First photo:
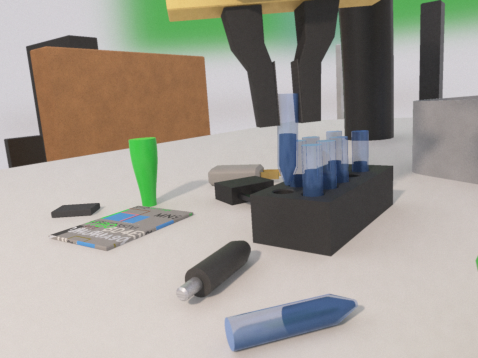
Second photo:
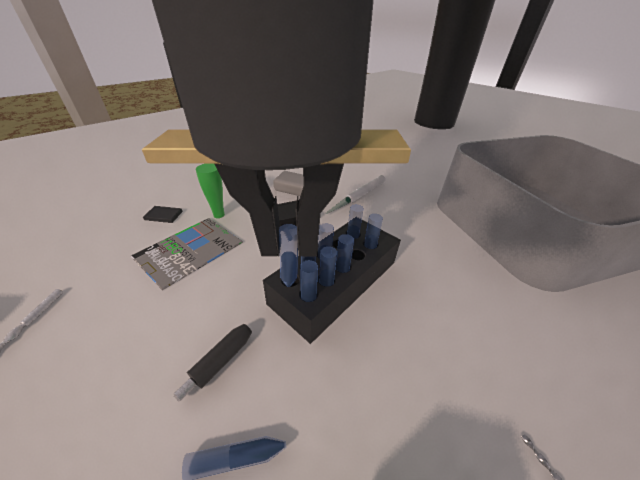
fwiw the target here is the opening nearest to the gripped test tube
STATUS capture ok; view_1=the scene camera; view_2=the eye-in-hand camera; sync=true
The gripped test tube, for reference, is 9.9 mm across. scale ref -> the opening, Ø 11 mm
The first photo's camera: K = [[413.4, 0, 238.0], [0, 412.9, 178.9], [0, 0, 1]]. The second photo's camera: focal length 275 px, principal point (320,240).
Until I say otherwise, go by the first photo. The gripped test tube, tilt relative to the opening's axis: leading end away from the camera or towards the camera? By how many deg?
away, 1°
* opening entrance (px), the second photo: (290,279)
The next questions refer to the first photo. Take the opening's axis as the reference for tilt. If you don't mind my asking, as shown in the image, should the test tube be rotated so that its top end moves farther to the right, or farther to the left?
Its top end should move 3° farther to the left.
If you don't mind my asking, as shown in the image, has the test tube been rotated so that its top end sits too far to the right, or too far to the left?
Its top end sits 3° too far to the right.
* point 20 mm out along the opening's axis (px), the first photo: (281,153)
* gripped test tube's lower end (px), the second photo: (288,285)
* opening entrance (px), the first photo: (283,191)
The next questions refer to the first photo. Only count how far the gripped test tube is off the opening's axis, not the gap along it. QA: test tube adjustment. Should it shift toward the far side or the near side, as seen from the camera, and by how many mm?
Far side, 9 mm
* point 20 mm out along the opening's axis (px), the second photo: (289,257)
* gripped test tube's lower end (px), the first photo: (287,184)
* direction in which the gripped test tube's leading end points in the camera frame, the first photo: [0.02, 0.98, 0.21]
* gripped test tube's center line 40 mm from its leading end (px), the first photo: (287,102)
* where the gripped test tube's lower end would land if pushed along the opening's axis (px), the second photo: (289,291)
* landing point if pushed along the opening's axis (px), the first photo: (288,195)
